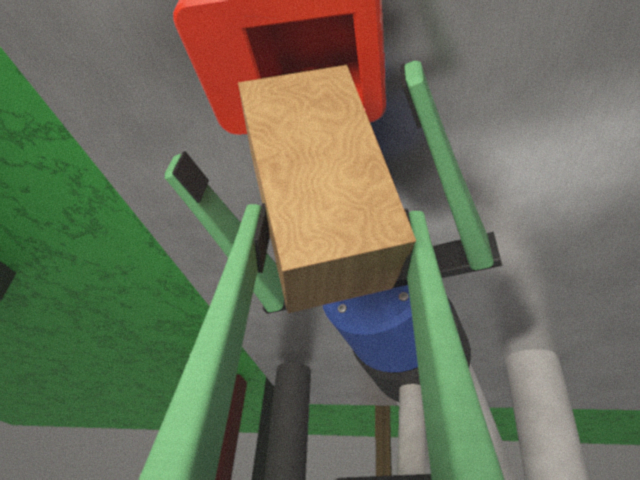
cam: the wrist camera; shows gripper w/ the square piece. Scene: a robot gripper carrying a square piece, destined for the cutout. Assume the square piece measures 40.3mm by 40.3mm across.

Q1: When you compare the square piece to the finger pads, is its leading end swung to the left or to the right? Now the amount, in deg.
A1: Left, 17°
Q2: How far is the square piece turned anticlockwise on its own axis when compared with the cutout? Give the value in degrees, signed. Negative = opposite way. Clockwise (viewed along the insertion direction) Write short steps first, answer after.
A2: Across its leading end, its midline runs from x=245, y=121 to x=342, y=105
Matched to the cutout, that would run from x=247, y=128 to x=342, y=98
So it's rolled about 11° clockwise
Answer: -11
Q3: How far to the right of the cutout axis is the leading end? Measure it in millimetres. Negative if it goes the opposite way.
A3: -3.0
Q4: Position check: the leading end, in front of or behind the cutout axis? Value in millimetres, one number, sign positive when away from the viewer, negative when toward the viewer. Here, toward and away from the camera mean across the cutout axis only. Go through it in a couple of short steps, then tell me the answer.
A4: Leading end at x=294, y=113, cutout at x=308, y=72
Gap along the axis ≈ 12.2 mm
Pushed straight in, it lands at x=297, y=94
Its miss has a component of 24.0 px away from the viewer
Scale that way ≈ 2.12 px/mm
Offset = 24.0 / 2.12 = 11.3 mm
Answer: 11.3
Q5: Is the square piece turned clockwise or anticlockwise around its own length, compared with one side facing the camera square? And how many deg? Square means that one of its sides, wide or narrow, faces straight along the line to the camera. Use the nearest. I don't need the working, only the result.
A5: Clockwise, 11°
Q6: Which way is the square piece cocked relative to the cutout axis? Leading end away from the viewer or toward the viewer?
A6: Toward
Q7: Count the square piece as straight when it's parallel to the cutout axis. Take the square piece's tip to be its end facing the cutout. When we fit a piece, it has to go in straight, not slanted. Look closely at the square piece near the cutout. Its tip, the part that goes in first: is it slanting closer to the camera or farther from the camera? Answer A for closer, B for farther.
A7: A
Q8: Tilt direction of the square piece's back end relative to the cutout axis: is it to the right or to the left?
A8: Right
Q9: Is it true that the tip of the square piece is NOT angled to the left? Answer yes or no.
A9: no
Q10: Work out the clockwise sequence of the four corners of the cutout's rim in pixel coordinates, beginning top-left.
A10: x=244, y=30, x=353, y=15, x=363, y=109, x=272, y=118
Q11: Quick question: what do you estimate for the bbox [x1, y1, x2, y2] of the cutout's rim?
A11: [244, 15, 363, 118]
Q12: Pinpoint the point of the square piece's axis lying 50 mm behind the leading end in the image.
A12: x=326, y=217
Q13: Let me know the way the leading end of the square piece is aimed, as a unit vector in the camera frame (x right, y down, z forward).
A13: [-0.25, -0.87, 0.43]
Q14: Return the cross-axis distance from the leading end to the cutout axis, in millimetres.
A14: 11.7 mm
